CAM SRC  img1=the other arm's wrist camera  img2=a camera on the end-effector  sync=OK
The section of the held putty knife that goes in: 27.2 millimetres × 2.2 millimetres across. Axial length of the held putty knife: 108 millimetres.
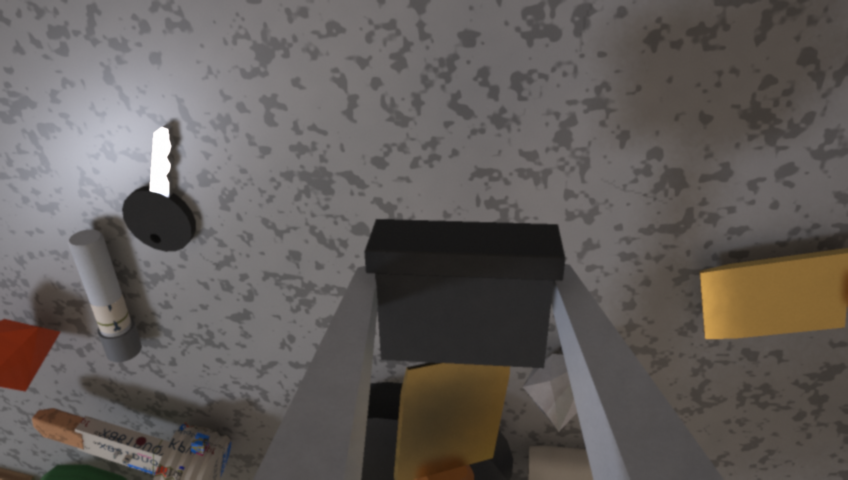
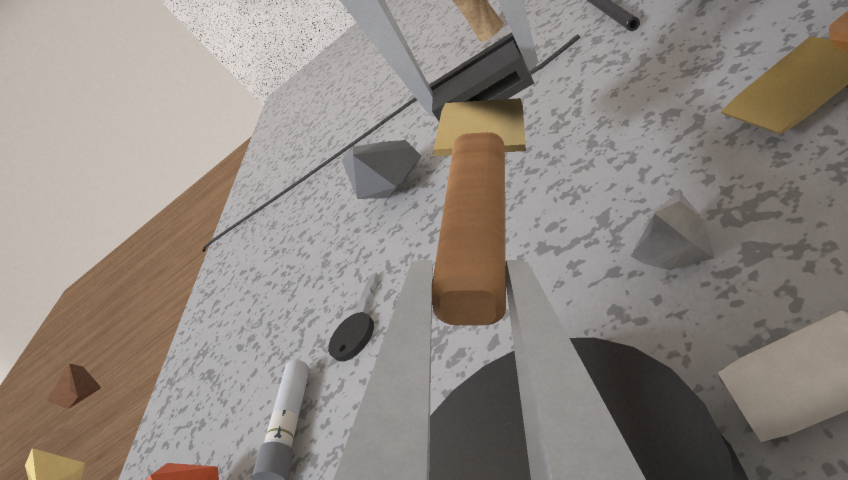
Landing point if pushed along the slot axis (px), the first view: (460, 347)
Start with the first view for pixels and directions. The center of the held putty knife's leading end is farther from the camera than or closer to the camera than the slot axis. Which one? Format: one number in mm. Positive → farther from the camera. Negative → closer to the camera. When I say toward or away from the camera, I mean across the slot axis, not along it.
0
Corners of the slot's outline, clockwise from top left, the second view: (445, 114), (516, 71), (521, 80), (450, 122)
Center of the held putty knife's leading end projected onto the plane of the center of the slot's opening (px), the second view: (482, 99)
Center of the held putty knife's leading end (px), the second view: (482, 102)
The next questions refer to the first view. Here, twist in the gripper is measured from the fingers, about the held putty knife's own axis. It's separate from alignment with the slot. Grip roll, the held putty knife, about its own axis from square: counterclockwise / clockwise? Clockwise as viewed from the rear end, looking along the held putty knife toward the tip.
Counterclockwise
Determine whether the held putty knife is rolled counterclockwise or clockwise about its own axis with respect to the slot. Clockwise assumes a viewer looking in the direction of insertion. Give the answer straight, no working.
Clockwise
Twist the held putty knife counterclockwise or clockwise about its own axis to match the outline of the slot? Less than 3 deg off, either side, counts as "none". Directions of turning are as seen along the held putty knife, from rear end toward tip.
Counterclockwise
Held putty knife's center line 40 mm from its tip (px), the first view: (443, 473)
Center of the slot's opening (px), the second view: (482, 97)
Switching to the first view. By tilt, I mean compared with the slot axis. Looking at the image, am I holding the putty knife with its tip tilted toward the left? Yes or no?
No
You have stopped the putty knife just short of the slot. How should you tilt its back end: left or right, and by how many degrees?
Right, 6°
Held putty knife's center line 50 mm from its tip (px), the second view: (477, 170)
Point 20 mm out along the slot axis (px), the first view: (461, 412)
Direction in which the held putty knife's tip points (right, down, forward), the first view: [0.08, -0.86, -0.50]
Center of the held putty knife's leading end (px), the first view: (460, 357)
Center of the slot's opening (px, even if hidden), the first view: (462, 348)
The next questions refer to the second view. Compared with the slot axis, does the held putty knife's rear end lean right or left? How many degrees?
Left, 5 deg
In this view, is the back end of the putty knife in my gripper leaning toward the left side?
Yes
